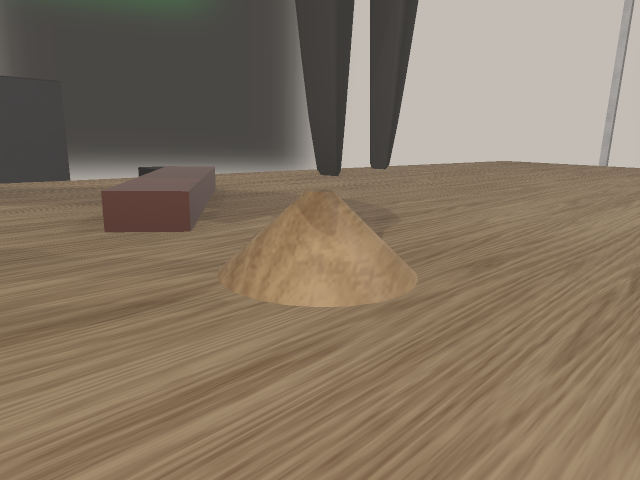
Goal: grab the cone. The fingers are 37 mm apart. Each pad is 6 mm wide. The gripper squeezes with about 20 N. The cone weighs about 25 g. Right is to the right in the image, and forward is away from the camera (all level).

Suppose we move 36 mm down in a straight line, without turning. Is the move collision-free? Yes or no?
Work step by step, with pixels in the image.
Path of the gripper's tip: (357, 171) to (352, 278)
Height above the table: 36 mm to 0 mm
After 23 mm, a finger hits the cone at (369, 231).
Answer: No
